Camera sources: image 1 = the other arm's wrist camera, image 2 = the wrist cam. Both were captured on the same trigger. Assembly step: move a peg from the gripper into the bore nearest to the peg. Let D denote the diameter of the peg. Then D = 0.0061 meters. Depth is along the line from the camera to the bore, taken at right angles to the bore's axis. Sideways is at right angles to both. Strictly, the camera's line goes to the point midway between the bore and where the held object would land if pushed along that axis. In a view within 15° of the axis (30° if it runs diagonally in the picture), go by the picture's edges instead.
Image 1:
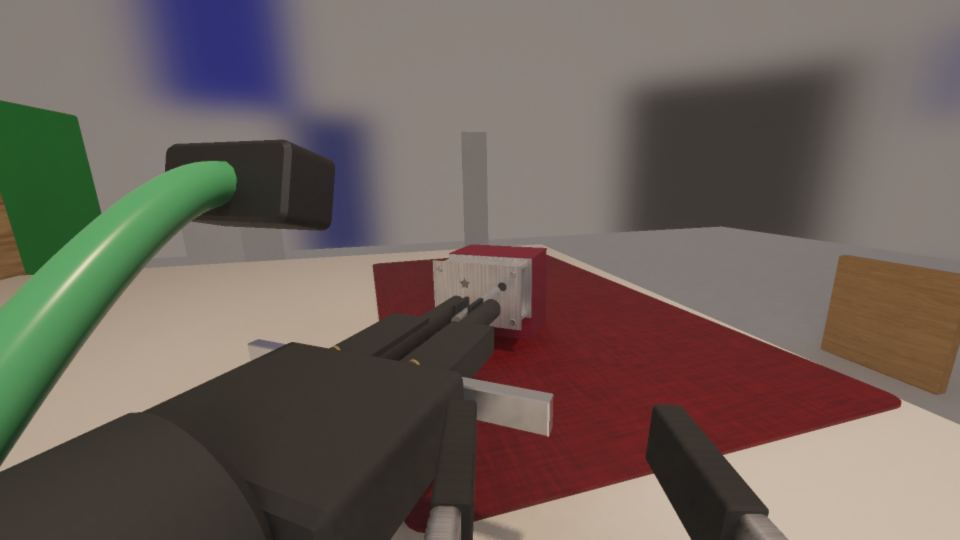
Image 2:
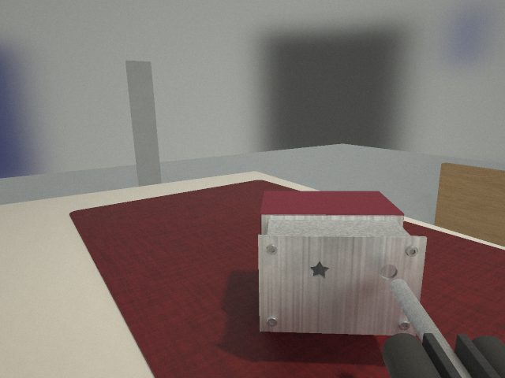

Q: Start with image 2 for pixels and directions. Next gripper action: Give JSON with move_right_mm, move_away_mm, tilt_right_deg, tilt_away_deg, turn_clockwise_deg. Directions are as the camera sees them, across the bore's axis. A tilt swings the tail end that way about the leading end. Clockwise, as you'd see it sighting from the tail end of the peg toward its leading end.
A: {"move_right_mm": 0.0, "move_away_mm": 0.1, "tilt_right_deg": 0, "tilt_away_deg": 0, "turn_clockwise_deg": 0}
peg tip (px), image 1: (496, 291)
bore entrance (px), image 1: (501, 287)
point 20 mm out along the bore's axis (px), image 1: (491, 295)
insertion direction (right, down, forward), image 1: [0.38, -0.23, 0.90]
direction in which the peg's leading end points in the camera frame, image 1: [0.38, -0.23, 0.90]
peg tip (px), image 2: (398, 286)
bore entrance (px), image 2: (388, 271)
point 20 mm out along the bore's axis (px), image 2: (406, 299)
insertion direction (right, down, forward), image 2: [0.07, -0.25, 0.97]
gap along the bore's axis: 11.2 mm
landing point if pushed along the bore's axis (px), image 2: (388, 271)
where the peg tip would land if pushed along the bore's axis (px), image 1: (501, 286)
